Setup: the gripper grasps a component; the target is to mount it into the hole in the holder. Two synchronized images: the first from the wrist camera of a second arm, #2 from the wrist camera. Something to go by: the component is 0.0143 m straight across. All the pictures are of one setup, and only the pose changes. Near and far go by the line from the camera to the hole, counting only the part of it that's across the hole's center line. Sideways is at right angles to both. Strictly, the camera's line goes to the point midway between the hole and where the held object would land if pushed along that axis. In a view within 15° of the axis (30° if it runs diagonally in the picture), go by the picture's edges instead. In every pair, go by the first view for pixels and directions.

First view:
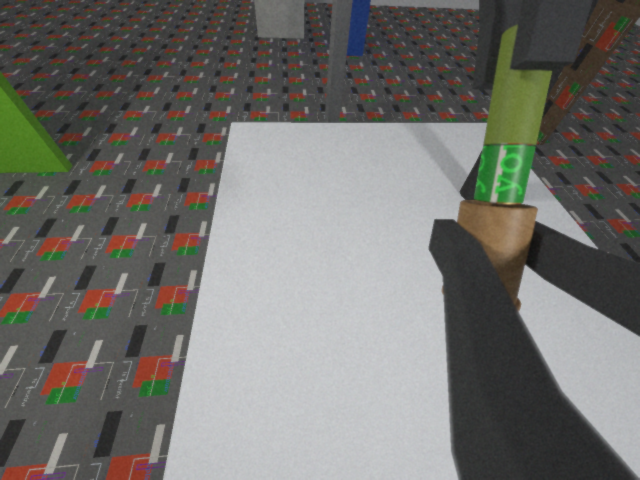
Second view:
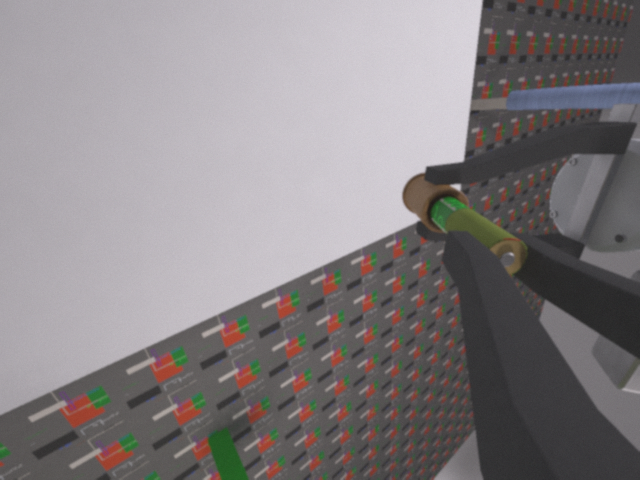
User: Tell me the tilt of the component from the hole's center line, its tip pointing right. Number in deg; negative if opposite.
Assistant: 0

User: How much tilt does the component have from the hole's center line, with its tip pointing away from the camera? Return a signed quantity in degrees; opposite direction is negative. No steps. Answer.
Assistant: 0

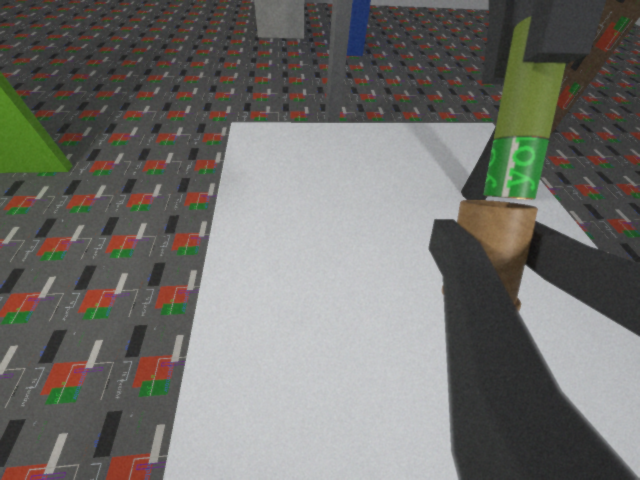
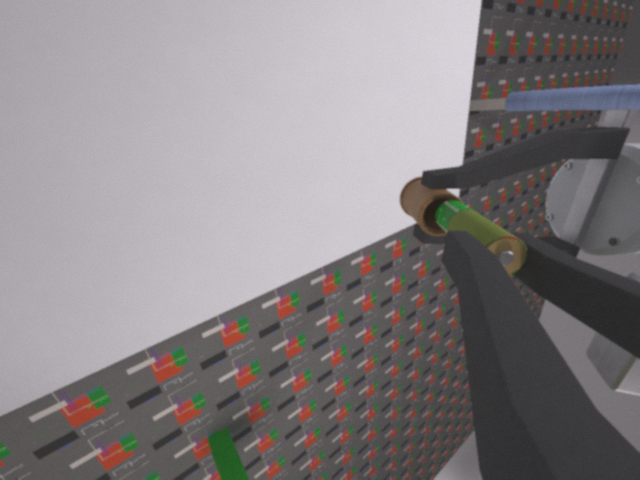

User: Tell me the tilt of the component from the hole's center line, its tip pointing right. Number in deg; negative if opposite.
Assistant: 0

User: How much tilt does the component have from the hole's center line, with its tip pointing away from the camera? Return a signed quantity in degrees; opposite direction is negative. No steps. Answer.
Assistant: -4
